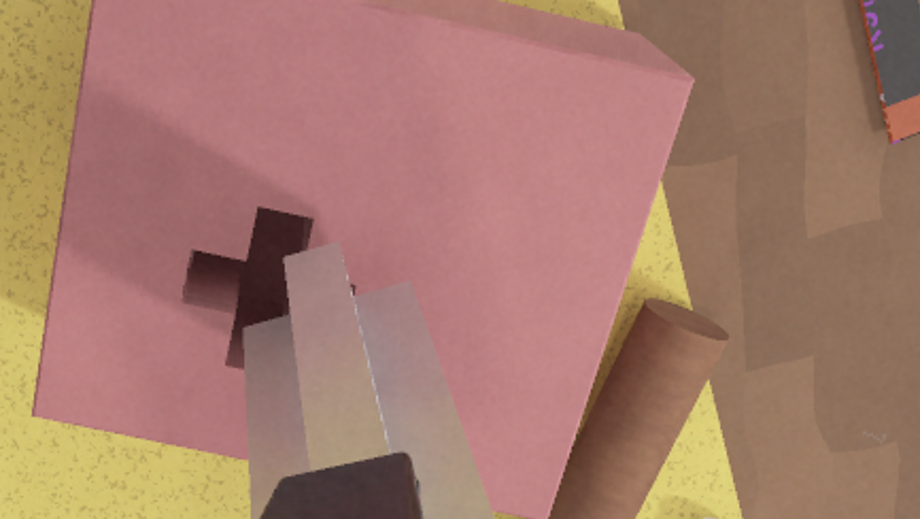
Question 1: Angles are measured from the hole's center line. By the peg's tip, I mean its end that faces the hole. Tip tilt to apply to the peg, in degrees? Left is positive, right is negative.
-3.6°

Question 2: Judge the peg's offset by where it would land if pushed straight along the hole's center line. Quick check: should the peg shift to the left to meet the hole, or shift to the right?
It should shift to the left.

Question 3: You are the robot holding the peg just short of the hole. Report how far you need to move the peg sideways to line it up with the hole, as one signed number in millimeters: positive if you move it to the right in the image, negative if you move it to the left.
-11.8 mm

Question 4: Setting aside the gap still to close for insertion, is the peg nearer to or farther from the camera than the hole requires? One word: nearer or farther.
farther

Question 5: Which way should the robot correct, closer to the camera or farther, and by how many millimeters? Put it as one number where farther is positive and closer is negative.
-1.8 mm

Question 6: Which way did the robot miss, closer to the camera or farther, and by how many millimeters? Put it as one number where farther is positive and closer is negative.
+1.8 mm

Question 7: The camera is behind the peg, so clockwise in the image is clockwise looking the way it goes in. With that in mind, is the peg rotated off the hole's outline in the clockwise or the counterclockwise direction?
It's rotated off in the counterclockwise direction.

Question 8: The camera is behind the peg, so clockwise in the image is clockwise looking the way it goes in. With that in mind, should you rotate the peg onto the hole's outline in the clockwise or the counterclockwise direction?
Rotate it in the clockwise direction.

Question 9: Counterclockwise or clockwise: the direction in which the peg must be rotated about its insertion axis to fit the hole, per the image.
clockwise
